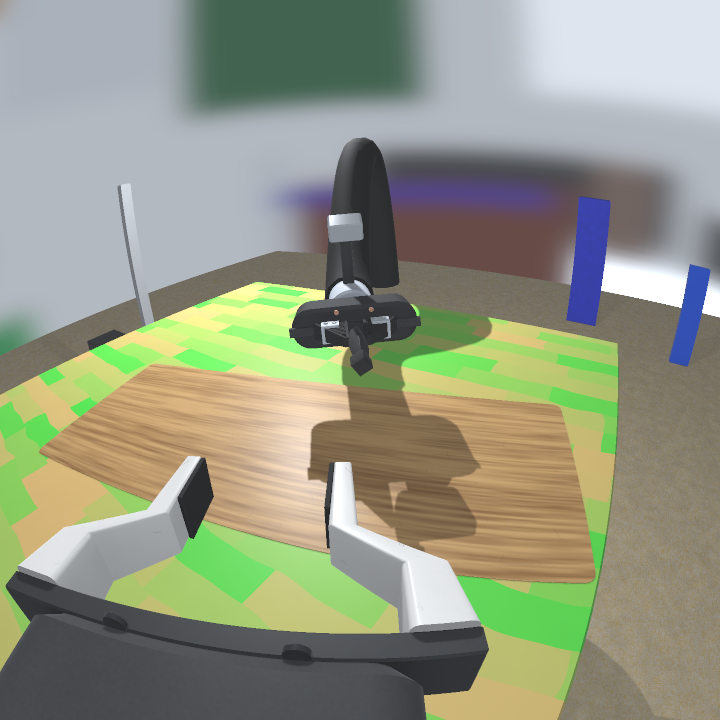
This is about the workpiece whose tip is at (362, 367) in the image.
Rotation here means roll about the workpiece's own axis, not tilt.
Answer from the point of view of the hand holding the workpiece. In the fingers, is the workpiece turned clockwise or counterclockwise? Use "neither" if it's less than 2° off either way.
clockwise
